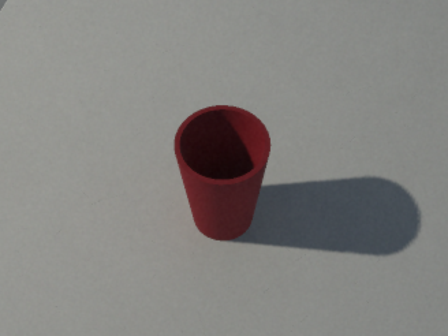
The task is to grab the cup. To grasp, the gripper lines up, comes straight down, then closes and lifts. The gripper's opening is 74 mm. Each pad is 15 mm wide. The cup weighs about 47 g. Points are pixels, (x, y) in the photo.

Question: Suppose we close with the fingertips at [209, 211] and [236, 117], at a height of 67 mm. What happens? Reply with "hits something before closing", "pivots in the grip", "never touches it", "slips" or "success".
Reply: success
